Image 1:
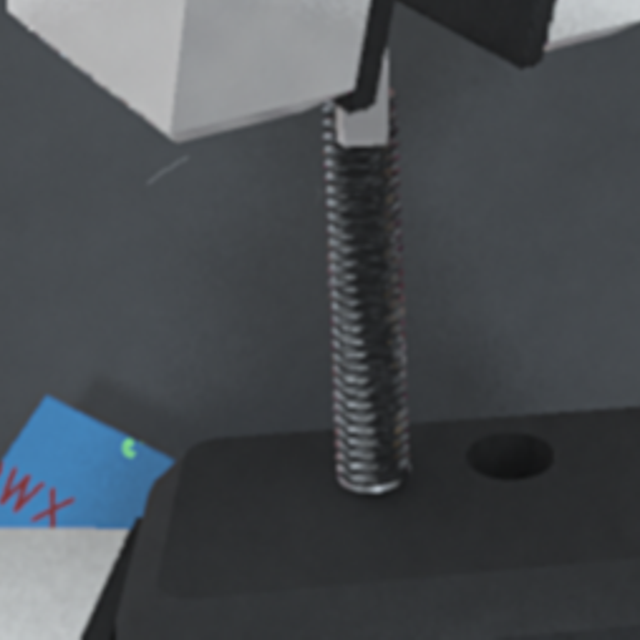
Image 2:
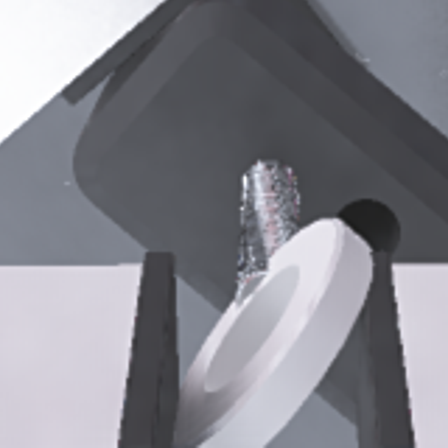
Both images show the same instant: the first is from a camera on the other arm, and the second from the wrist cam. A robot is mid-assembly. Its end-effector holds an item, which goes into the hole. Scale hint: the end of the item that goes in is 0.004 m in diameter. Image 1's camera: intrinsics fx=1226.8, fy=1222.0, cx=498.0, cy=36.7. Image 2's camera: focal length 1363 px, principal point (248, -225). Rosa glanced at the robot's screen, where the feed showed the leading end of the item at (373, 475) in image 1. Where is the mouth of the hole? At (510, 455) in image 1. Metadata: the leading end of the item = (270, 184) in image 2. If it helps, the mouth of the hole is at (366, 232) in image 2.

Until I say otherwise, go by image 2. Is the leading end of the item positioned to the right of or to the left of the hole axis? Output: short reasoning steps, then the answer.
Tip at (270, 184), hole at (366, 232)
Gap along the axis ≈ 0.5 mm
Pushed straight in, it lands at (270, 182)
Its miss has a component of 91.8 px to the left
Scale that way ≈ 13.56 px/mm
Offset = 91.8 / 13.56 = 6.8 mm
=> left
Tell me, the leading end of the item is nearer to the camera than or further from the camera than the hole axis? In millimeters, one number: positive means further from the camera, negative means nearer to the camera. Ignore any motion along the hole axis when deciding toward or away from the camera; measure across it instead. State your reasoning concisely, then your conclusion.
Image 2: tip at (270, 184), hole at (366, 232)
Image 1: tip at (373, 475), hole at (510, 455)
Let g be the gap along the axis, d the offset away from image 2's camera, and s the offset to the right in image 2
s ≈ -6.8 mm
In image 2 it looks -4.4 mm out along the axis: 0.36 g + 0.93 d + 0.08 s = -4.4
In image 1 it looks -1.0 mm out along the axis: 0.86 g - 0.31 d + 0.41 s = -1.0
Solving: g = 0.5 mm, d = -4.3 mm
=> -4.3
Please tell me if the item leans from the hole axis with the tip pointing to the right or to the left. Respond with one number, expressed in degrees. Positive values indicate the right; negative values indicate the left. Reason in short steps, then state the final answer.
Tip at (270, 184)
30 mm back along its center line: (268, 371)
If it were straight, that would be at (265, 380)
The difference has a component of 4.0 px to the right
At about 19.41 px/mm, that's 4.0 / 19.41 = 0.2 mm
Its rear end leans asin(0.2 / 30) = 0° that way
=> 0
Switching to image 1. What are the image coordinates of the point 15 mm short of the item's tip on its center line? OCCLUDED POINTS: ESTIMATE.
(363, 214)
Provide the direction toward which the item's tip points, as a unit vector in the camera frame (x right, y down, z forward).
[0.01, 0.98, 0.19]
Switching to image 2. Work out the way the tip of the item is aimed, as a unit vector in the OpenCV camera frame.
[0.02, -0.02, 1.00]
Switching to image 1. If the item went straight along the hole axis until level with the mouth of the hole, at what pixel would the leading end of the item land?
(373, 483)
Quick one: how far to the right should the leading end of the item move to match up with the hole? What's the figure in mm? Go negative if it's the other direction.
7.6
